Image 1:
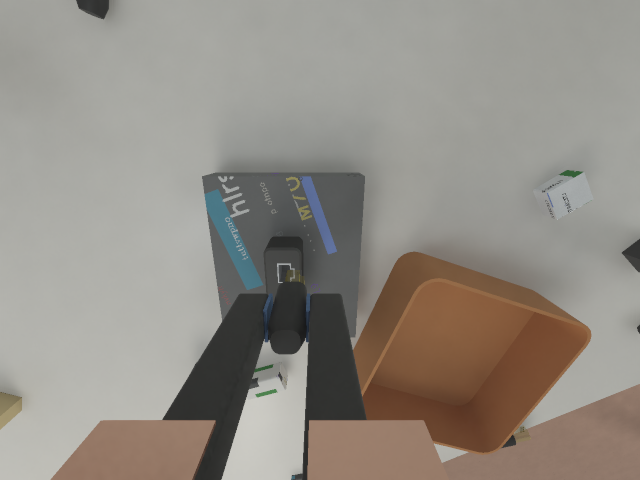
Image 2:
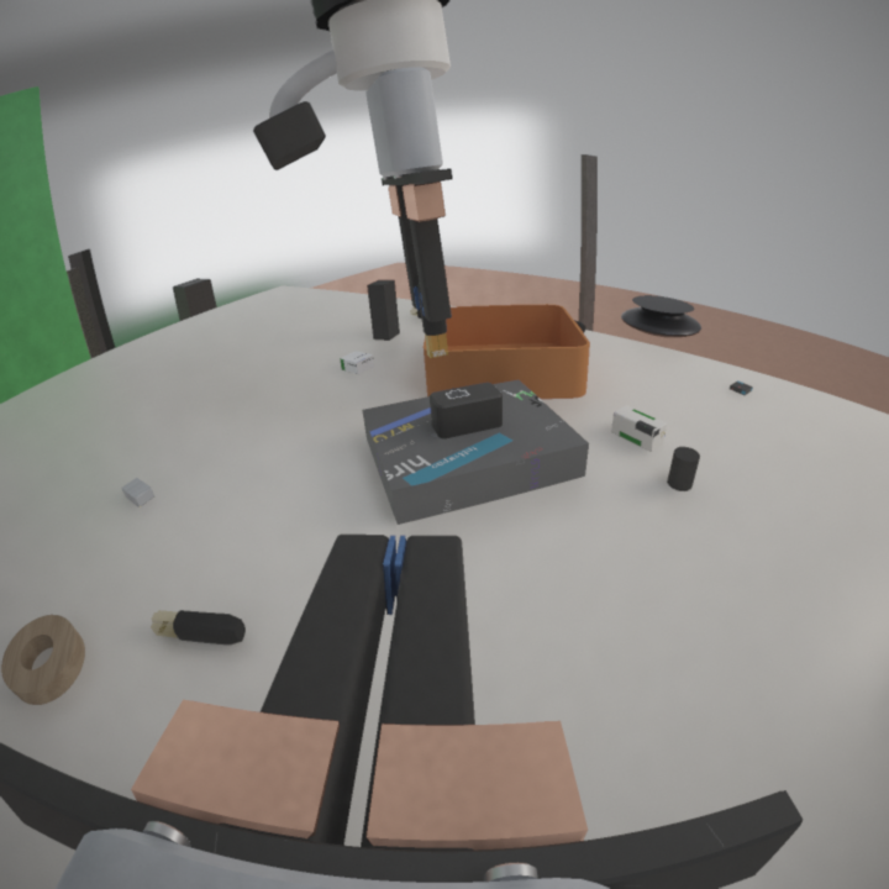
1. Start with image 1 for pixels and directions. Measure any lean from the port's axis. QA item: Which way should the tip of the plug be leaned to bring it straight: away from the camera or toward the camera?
The tip should be leaned 2° toward the camera.
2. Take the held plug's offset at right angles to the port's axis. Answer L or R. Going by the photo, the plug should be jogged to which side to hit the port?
L
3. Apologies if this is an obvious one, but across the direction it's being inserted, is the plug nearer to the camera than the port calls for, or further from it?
nearer
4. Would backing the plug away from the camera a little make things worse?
No
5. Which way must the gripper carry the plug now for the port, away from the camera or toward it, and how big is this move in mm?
Away from the camera, 10 mm.
